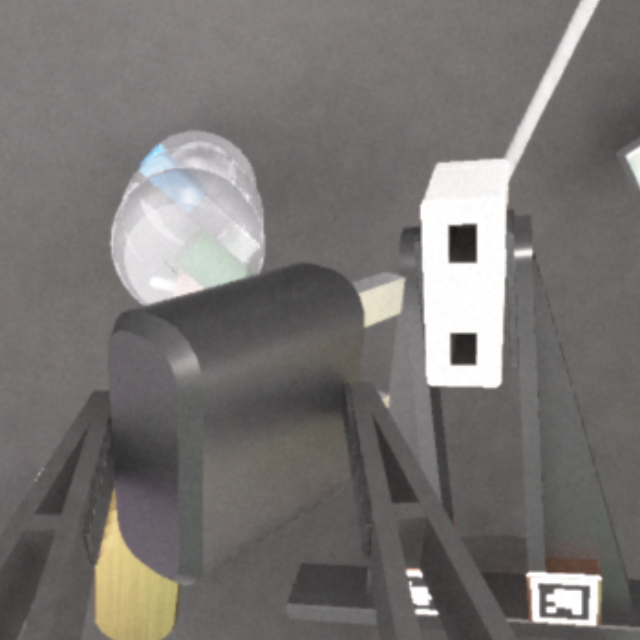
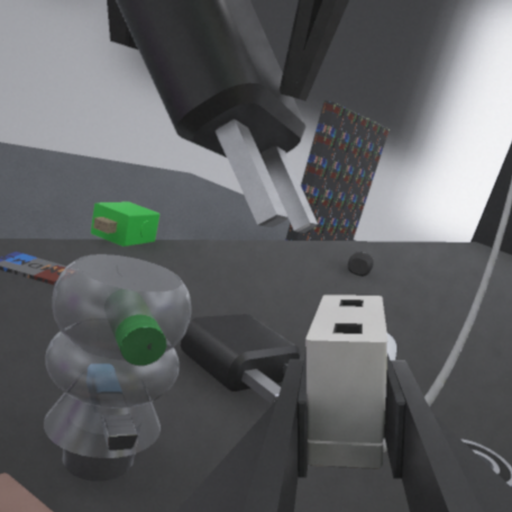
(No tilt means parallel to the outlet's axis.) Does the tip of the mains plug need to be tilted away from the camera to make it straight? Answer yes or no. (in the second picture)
yes
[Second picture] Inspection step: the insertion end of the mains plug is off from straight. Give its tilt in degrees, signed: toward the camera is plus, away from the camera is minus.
14°
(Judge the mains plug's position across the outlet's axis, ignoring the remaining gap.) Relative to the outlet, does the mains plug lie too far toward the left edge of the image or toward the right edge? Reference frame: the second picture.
It lies too far toward the left edge.
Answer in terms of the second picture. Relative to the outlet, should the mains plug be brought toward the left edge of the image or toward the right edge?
It should be brought toward the right edge.
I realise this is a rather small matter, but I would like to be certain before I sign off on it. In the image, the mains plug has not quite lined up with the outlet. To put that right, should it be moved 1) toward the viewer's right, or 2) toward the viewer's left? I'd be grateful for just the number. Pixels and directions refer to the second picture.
1
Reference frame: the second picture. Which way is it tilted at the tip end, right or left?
right
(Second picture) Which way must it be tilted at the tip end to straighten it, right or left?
left
